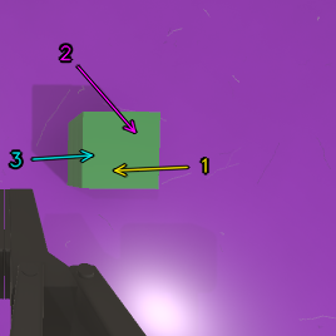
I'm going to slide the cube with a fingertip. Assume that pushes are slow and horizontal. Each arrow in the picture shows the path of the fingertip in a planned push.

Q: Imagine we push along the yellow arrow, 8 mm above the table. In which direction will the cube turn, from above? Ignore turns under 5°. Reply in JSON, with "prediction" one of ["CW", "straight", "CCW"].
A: {"prediction": "CW"}
